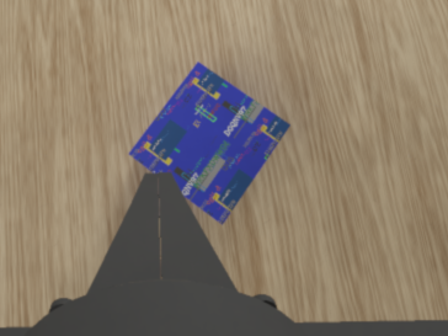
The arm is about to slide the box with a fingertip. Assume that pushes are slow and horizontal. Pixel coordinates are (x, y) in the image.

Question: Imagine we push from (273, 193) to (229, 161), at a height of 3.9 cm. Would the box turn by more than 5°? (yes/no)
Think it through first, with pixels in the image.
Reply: In the image, it goes mostly left.
The center of mass is at (202, 144).
The push's line passes through the center of mass.
Pushing left, through the center of mass, slides it with almost no turn.
Answer: no
